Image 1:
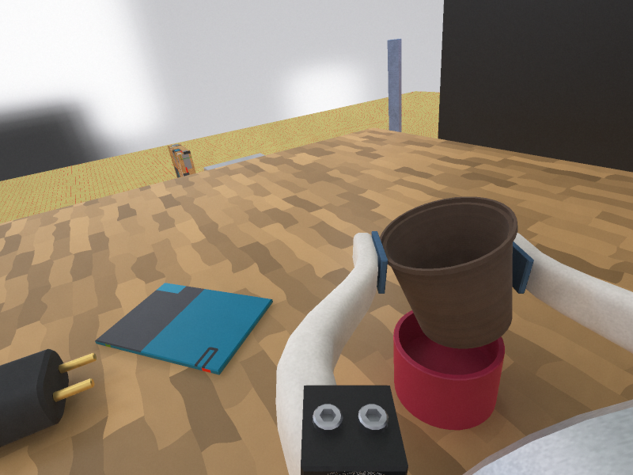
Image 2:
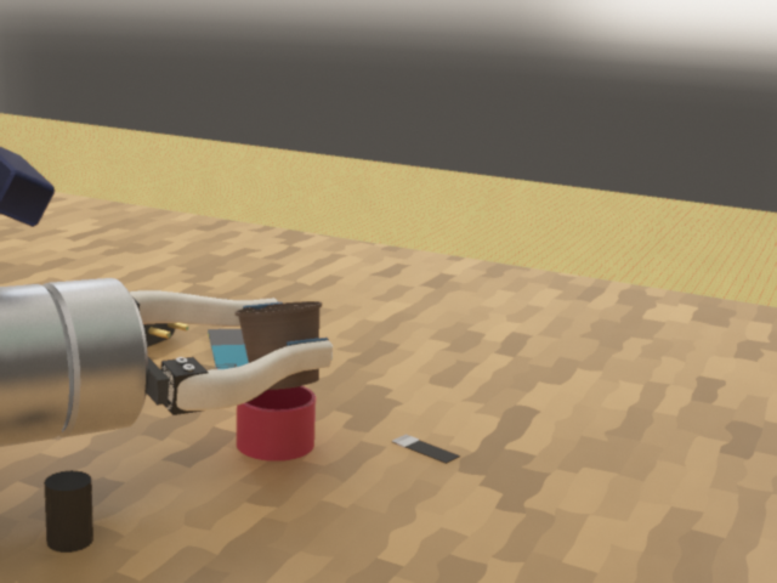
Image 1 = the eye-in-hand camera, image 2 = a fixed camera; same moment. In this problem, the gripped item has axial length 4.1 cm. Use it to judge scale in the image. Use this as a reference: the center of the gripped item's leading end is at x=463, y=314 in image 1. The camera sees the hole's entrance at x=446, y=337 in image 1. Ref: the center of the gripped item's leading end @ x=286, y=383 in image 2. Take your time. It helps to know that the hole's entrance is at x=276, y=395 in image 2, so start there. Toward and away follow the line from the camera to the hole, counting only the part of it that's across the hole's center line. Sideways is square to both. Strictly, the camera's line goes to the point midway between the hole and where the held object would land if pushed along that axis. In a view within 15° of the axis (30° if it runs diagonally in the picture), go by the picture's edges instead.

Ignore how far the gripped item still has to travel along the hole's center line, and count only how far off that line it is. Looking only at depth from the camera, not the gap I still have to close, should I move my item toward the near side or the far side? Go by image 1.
Toward the near side.

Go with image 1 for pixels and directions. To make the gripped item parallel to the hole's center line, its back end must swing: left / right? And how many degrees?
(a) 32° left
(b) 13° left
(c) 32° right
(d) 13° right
d

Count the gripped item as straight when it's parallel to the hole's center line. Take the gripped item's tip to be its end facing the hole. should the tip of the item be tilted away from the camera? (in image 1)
no

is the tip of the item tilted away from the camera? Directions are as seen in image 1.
yes
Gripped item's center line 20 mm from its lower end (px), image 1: x=453, y=276
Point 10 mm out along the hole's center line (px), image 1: x=448, y=318
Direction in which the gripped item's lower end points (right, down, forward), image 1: [0.36, 0.82, 0.44]
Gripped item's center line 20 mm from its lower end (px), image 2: x=282, y=346
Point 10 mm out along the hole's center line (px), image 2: x=276, y=378
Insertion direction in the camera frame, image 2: [-0.05, 0.96, 0.28]
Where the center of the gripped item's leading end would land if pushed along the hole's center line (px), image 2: x=286, y=399
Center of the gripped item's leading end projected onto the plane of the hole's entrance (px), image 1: x=461, y=332
